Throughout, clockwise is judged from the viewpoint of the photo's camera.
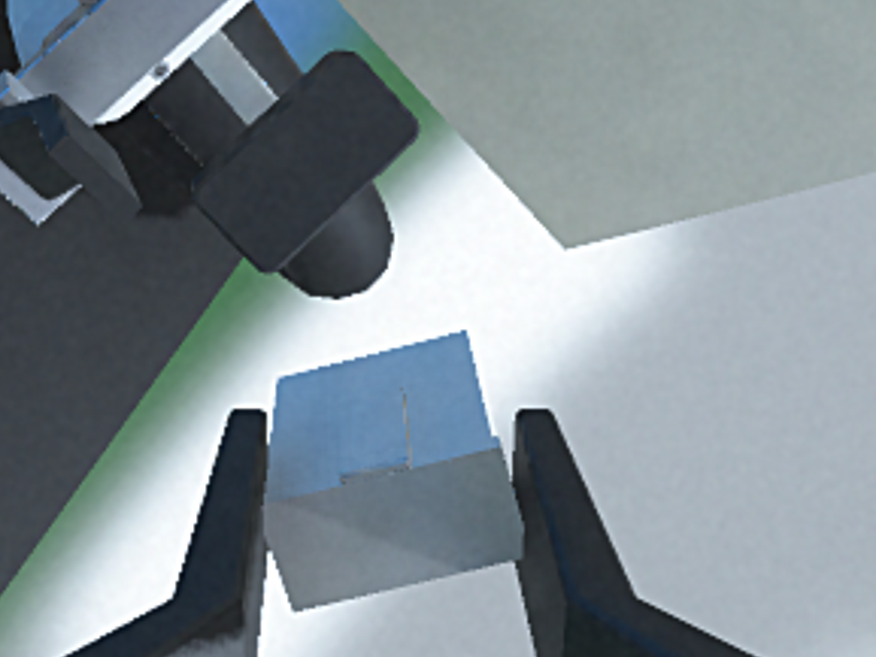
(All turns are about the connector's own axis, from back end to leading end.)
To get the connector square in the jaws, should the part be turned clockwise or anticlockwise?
clockwise
